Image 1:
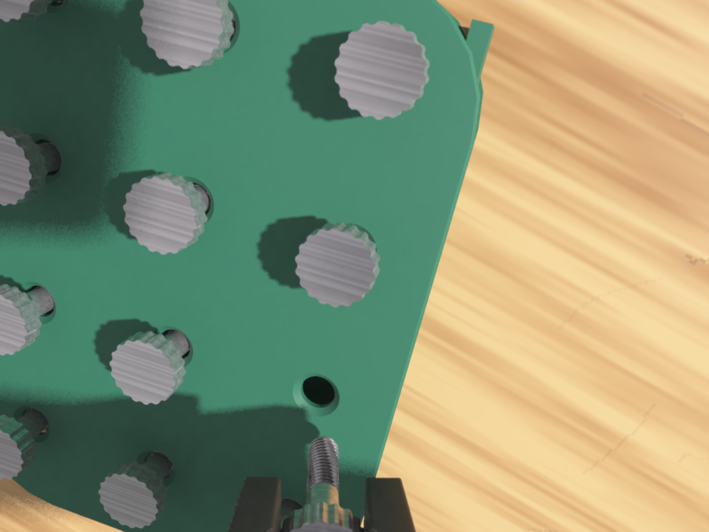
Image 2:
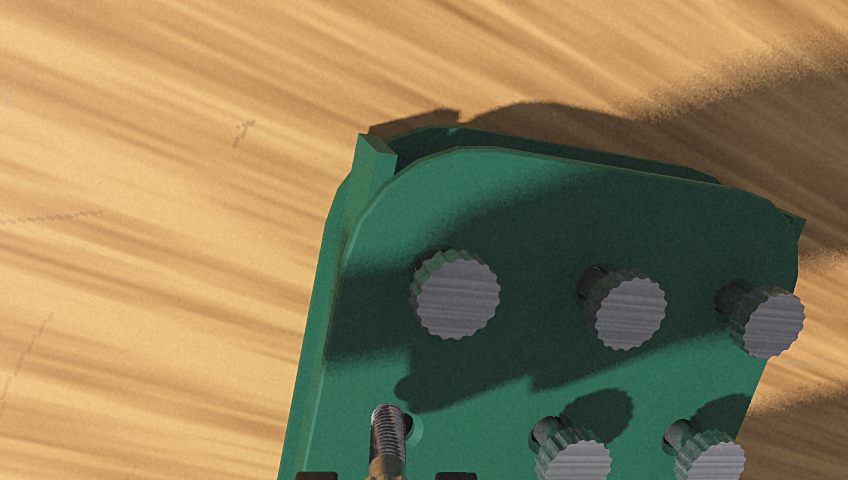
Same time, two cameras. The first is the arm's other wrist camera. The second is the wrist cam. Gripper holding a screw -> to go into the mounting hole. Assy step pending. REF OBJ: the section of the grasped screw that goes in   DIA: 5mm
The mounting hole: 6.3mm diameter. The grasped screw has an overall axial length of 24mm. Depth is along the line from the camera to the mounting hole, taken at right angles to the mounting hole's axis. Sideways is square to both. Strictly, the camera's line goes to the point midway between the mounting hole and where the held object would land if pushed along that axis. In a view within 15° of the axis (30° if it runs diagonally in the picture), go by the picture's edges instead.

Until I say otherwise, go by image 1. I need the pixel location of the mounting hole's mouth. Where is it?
[316, 395]
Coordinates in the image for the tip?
[323, 447]
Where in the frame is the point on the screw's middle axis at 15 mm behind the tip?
[322, 509]
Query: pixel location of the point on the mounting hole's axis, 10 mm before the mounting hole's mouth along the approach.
[298, 426]
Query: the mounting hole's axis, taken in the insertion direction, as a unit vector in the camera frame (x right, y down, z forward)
[0.22, -0.32, 0.92]
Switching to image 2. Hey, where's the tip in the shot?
[388, 416]
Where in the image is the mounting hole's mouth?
[397, 432]
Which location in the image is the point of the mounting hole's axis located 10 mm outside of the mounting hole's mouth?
[415, 473]
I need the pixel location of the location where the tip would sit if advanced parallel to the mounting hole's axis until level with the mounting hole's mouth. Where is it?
[380, 397]
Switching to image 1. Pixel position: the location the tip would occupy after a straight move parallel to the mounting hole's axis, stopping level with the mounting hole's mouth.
[331, 431]
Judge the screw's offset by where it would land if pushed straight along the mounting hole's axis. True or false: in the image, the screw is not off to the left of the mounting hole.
True
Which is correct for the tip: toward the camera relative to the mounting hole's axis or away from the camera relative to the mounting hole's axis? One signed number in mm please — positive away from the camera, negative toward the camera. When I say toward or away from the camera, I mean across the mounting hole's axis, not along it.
5.3
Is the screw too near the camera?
No
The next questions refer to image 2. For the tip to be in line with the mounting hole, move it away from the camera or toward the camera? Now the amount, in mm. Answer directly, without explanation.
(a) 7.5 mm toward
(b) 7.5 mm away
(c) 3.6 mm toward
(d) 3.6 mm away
b
